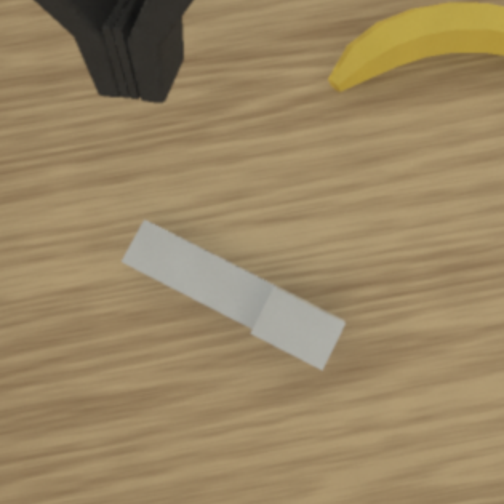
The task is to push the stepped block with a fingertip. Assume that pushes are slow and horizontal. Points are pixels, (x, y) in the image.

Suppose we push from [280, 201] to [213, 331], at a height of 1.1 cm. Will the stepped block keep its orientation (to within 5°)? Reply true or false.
false

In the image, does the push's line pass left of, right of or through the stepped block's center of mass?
Left of it

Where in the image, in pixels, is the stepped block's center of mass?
[252, 301]
